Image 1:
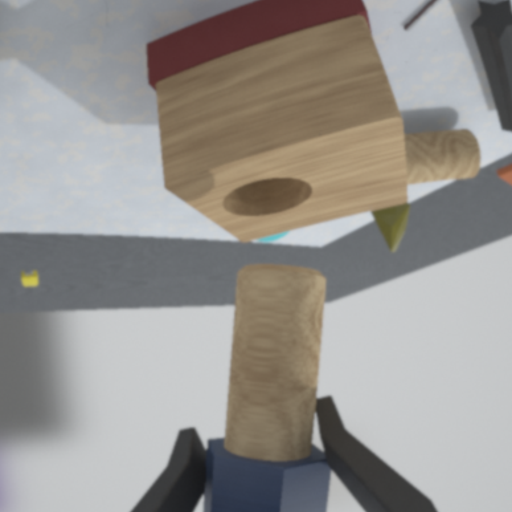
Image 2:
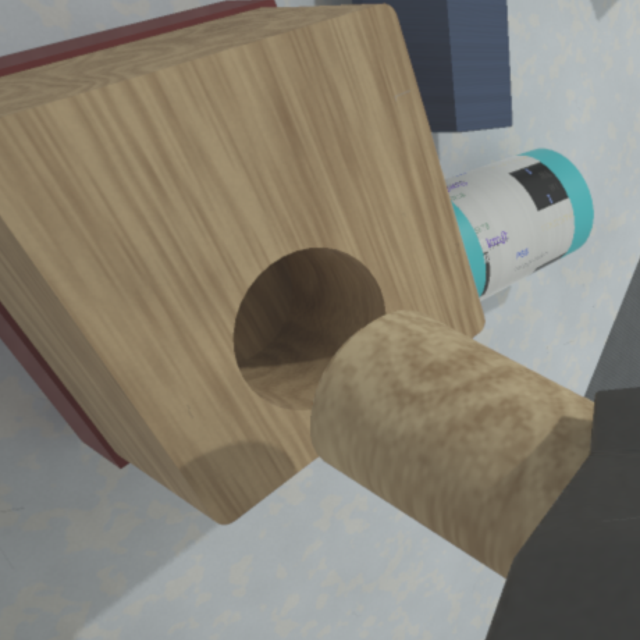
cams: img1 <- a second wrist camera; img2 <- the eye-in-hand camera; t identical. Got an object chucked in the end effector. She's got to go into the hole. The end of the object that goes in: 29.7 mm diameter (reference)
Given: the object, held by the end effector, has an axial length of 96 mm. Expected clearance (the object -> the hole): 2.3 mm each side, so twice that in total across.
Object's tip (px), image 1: (282, 270)
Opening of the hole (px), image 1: (267, 198)
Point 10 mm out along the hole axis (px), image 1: (272, 222)
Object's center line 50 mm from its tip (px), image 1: (270, 418)
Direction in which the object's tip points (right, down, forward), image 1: [0.08, -1.00, 0.05]
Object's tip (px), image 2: (372, 384)
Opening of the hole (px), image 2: (317, 330)
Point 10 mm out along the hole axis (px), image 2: (347, 341)
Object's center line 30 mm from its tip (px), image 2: (512, 465)
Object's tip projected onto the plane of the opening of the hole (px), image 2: (271, 343)
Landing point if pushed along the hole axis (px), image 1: (267, 187)

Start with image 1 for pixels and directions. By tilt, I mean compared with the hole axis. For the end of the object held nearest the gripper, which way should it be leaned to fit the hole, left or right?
right

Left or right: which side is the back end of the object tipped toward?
Left

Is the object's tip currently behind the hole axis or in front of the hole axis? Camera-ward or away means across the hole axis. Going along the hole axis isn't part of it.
In front

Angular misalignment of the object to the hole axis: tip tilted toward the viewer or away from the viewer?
Toward

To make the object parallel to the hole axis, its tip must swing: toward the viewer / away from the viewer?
Away

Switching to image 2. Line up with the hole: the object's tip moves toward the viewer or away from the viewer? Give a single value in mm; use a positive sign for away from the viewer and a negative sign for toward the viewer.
8.0

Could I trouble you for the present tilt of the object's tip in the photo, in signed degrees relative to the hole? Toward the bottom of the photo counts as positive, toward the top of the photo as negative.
-7°

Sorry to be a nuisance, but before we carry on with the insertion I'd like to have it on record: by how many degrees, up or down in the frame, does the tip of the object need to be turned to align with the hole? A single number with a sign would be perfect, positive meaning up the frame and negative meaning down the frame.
-7°
